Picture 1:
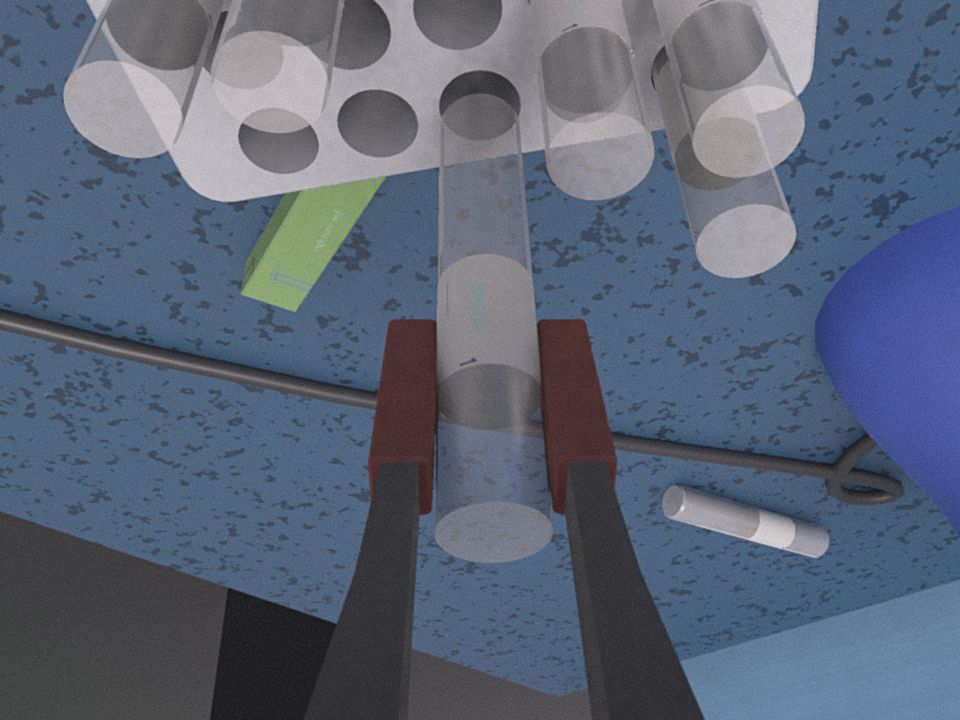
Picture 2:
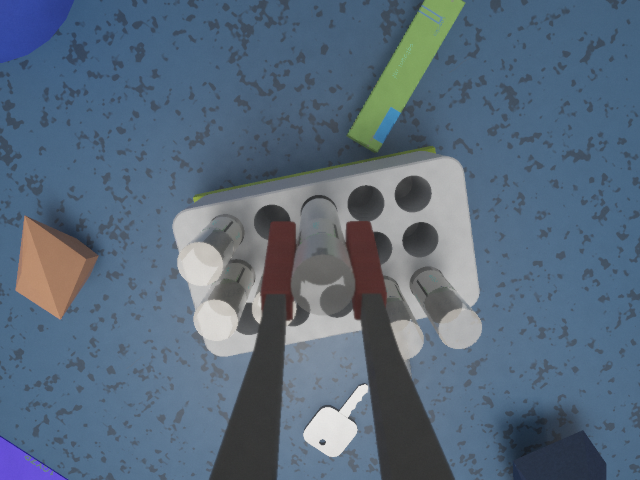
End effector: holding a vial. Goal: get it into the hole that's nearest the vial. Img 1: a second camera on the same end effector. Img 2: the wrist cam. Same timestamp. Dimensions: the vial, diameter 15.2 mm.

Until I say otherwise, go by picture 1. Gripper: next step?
It's lined up and straight, so push it straight in.
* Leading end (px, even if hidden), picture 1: [479, 125]
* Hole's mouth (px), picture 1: [479, 106]
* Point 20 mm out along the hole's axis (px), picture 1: [481, 170]
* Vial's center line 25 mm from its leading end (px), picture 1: [482, 210]
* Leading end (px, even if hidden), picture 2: [319, 215]
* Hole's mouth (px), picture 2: [319, 213]
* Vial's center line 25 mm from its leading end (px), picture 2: [320, 228]
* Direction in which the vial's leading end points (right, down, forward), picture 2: [-0.01, -0.24, 0.97]
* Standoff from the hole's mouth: 6.2 mm
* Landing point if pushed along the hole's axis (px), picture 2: [319, 213]
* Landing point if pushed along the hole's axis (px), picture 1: [479, 106]
